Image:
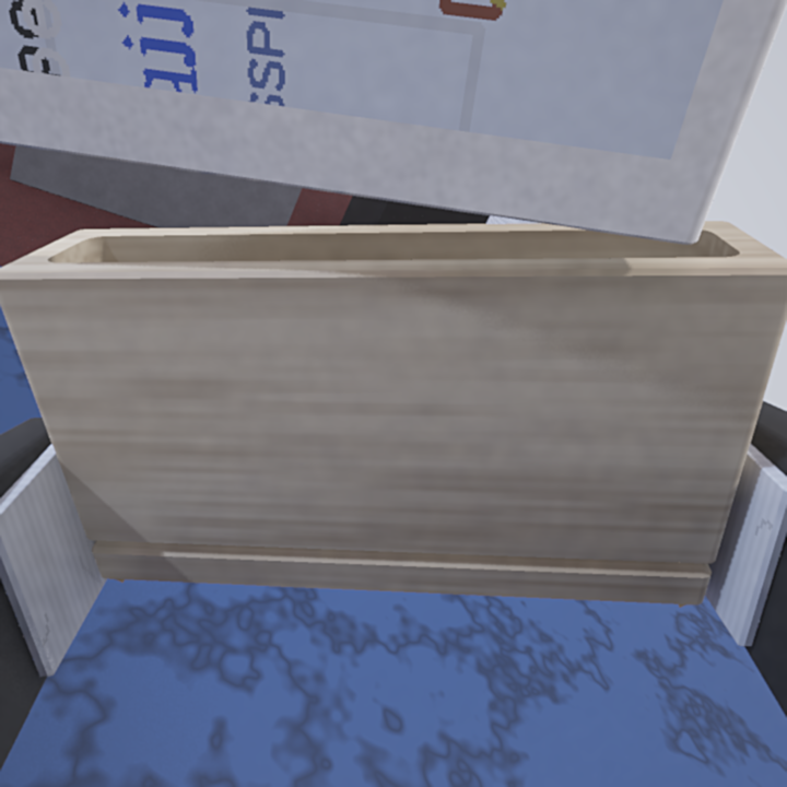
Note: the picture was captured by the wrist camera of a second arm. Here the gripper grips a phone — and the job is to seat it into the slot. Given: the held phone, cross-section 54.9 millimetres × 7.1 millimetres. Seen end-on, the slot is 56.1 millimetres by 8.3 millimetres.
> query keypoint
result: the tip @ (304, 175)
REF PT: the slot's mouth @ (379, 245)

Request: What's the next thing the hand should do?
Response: Tilt the phone's tail end 8° to the left and 4° further from the camera, pivoting on its tip. Twist it 4° anticlockwise, as seen from its tail end. Shift the phone 5.4 mm to the right and 3.9 mm further from the camera. Then push it straight in.
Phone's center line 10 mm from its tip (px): (308, 15)
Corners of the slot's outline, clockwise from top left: (39, 262), (91, 236), (707, 228), (747, 257)
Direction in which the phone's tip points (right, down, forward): [-0.10, 0.84, 0.54]
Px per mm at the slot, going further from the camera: 3.3
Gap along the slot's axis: 6.6 mm
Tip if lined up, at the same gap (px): (375, 163)
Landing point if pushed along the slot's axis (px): (313, 263)
